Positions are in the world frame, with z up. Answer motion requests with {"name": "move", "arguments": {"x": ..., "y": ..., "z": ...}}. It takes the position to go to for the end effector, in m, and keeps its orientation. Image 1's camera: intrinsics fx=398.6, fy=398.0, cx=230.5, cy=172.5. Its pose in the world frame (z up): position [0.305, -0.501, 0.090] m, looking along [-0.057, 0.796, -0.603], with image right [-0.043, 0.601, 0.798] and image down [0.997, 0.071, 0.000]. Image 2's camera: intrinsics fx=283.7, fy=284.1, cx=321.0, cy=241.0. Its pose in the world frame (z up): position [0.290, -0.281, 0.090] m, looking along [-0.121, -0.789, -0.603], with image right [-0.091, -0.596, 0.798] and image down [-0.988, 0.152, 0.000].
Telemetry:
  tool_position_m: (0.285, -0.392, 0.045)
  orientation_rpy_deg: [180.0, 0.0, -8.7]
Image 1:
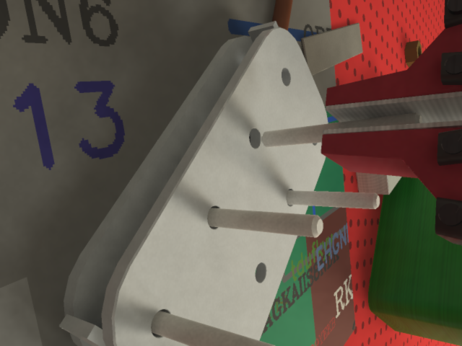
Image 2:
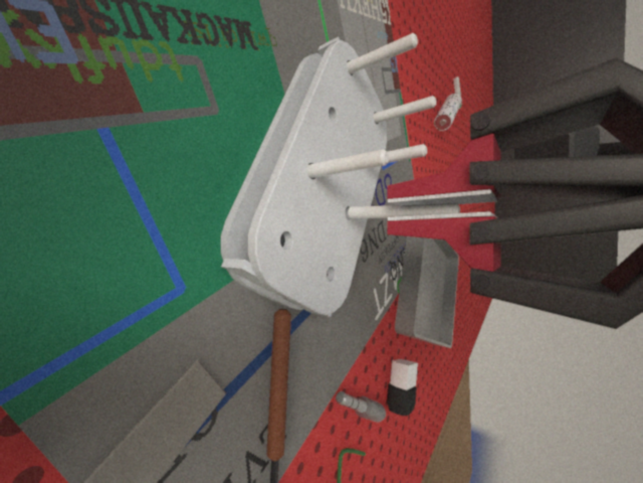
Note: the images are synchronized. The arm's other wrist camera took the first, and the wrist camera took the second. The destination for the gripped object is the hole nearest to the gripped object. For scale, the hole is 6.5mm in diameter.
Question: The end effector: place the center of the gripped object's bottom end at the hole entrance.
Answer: {"name": "move", "arguments": {"x": 0.285, "y": -0.394, "z": 0.043}}

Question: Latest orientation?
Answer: [180.0, 0.0, -8.7]

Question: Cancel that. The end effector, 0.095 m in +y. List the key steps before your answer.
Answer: Now at (0.285, -0.392, 0.045)
Move by (0.000, 0.095, 0.000)
x: 0.285 + 0.000 = 0.285
y: -0.392 + 0.095 = -0.297
z: 0.045 + 0.000 = 0.045
=> {"name": "move", "arguments": {"x": 0.285, "y": -0.297, "z": 0.045}}
